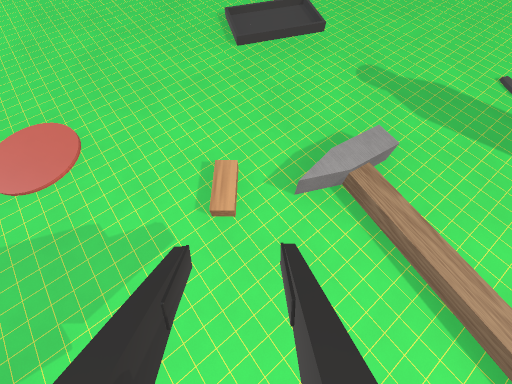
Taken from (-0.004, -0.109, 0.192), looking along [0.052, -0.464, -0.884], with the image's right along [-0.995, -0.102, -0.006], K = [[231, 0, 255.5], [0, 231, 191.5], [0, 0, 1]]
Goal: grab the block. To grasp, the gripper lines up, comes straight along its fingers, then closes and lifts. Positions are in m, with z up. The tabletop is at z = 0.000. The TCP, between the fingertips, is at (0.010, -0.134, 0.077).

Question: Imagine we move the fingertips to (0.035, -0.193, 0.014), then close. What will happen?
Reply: It's held firmly, and lifts cleanly.

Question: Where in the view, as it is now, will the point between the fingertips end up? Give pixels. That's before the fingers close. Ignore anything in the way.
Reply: (222, 198)

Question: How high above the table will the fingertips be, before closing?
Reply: 0.014 m

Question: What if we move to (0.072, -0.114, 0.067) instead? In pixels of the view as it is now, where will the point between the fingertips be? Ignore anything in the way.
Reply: (110, 285)

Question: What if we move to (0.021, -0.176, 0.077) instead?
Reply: (226, 180)

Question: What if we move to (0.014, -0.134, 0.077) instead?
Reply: (227, 253)

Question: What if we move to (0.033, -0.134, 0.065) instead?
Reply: (194, 255)
